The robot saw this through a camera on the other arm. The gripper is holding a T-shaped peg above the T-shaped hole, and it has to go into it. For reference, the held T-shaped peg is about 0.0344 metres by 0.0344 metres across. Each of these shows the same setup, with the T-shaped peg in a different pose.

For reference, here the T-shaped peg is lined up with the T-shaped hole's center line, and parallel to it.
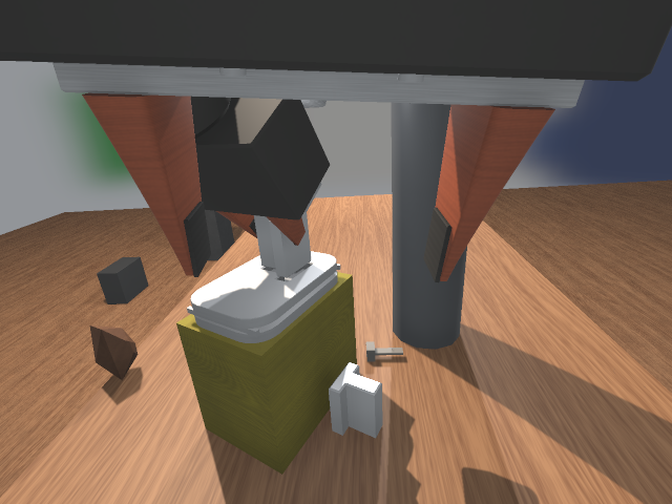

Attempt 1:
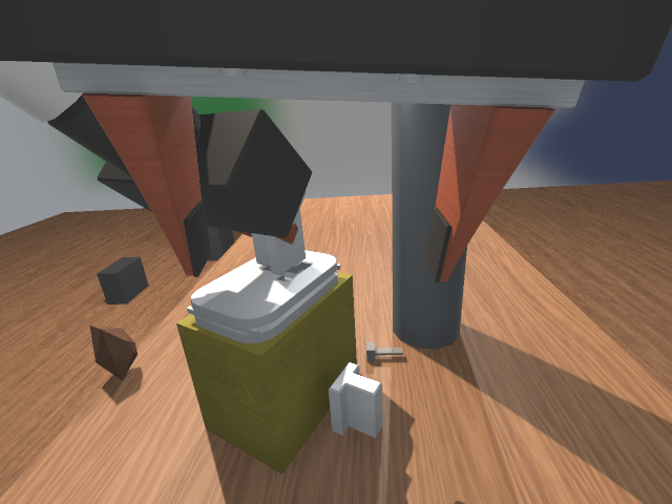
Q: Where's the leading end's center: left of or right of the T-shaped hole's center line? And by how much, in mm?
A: left, 4.1 mm
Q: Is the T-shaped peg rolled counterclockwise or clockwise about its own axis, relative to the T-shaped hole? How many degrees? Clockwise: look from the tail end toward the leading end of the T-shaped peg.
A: 0.0 degrees
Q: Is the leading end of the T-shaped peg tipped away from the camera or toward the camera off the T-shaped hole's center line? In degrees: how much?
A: toward, 0.6 degrees
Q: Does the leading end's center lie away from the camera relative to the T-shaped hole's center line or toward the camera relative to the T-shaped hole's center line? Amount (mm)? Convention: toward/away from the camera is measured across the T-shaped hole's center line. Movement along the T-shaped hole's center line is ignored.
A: away, 4.8 mm
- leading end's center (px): (277, 264)
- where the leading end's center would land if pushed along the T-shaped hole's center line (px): (278, 266)

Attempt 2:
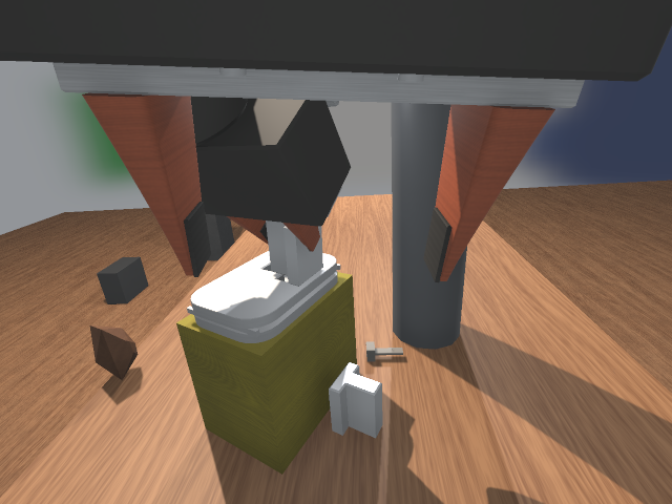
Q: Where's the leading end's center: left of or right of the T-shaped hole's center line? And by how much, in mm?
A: right, 8.0 mm
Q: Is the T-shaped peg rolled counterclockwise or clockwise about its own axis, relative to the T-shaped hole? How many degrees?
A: counterclockwise, 0.9 degrees
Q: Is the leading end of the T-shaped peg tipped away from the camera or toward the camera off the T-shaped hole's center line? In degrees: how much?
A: away, 2.0 degrees
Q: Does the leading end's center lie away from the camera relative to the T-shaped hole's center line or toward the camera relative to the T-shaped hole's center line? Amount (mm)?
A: toward, 14.3 mm
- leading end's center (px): (293, 273)
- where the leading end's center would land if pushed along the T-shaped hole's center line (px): (294, 274)

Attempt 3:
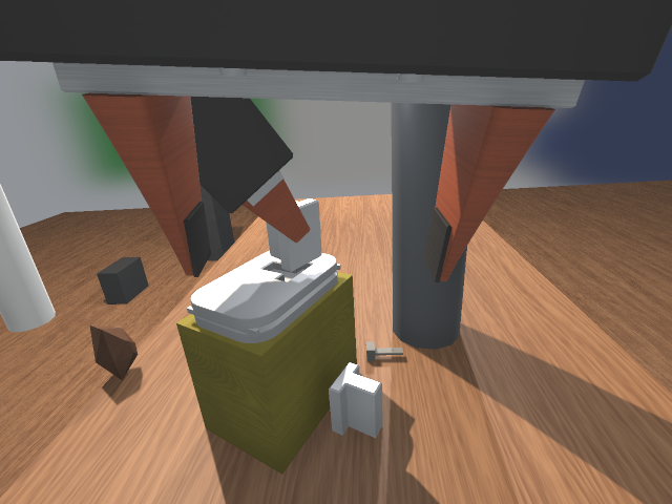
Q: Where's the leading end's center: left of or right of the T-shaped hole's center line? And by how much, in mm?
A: right, 7.6 mm
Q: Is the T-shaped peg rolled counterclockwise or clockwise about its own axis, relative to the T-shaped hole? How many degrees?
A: clockwise, 9.5 degrees
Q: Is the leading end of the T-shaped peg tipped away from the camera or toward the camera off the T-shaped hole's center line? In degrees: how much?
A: away, 3.0 degrees
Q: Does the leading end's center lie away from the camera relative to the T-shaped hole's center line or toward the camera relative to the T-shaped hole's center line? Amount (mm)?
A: toward, 11.9 mm
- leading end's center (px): (291, 258)
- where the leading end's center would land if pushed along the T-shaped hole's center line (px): (293, 273)

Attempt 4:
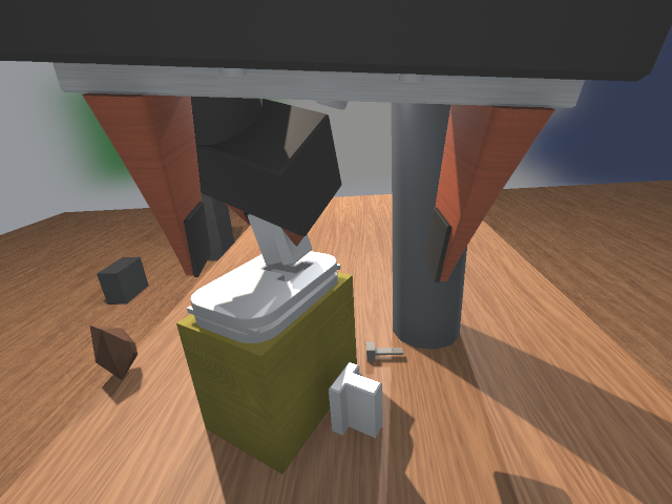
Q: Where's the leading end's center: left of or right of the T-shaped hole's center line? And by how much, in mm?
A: right, 3.9 mm
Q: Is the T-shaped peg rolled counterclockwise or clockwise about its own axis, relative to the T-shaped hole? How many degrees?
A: counterclockwise, 9.5 degrees
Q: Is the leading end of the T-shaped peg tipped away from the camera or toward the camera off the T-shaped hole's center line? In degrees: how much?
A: toward, 10.1 degrees
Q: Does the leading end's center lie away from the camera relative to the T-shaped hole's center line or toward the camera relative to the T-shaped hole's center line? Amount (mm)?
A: away, 5.0 mm
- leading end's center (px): (287, 260)
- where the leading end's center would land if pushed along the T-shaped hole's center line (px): (287, 265)

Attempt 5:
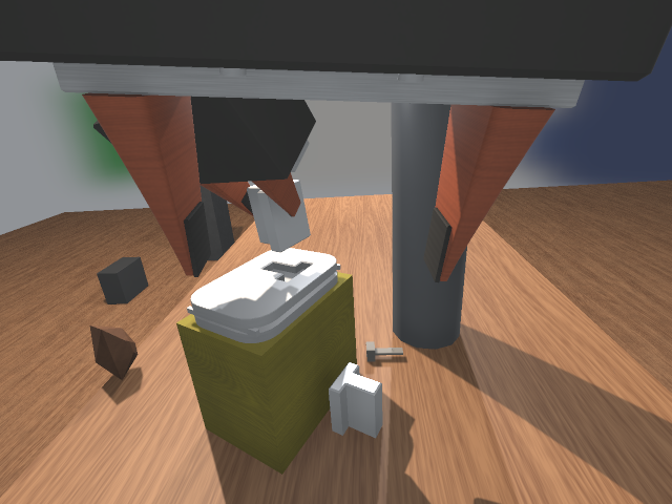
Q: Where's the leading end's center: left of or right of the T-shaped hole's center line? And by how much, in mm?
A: right, 1.0 mm
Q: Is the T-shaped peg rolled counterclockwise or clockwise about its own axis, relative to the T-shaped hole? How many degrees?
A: clockwise, 7.0 degrees
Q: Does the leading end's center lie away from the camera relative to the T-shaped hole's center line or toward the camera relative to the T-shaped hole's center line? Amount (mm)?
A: toward, 3.4 mm
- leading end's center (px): (281, 242)
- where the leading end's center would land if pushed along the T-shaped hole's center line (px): (284, 269)

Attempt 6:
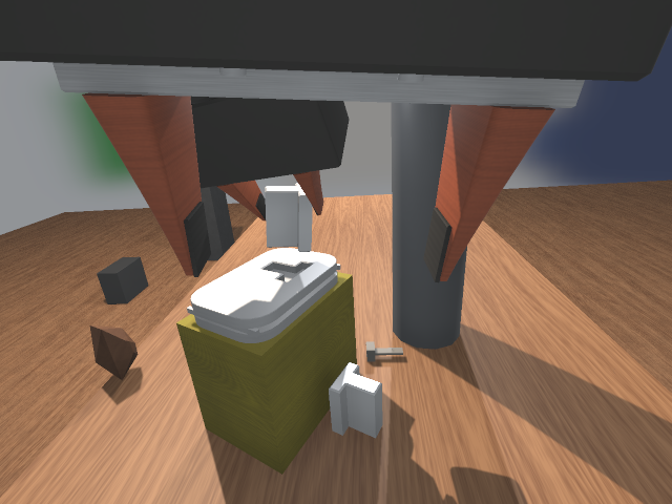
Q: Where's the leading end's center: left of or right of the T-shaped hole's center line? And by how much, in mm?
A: right, 6.3 mm
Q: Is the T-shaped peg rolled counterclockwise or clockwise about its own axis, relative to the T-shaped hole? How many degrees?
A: counterclockwise, 40.9 degrees
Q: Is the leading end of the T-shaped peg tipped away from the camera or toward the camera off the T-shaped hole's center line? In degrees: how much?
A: away, 4.8 degrees
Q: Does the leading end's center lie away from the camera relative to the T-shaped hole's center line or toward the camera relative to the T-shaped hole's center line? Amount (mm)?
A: away, 2.4 mm
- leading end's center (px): (287, 243)
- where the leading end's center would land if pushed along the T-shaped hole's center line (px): (290, 266)

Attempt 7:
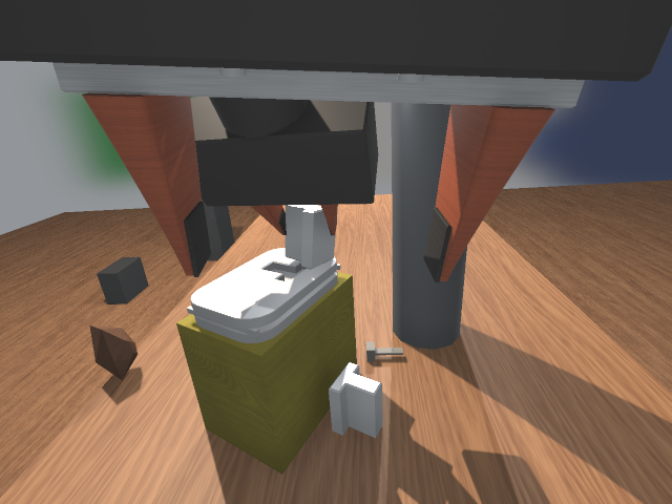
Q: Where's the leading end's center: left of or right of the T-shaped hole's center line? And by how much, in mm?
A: right, 19.9 mm
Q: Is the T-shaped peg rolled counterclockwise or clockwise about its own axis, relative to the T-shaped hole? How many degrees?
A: clockwise, 0.6 degrees
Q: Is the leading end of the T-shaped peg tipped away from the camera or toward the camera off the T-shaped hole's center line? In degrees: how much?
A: toward, 3.2 degrees
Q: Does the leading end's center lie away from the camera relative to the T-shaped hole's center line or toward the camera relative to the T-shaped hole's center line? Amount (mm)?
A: away, 4.3 mm
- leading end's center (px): (306, 259)
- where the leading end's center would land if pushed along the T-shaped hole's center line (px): (306, 263)
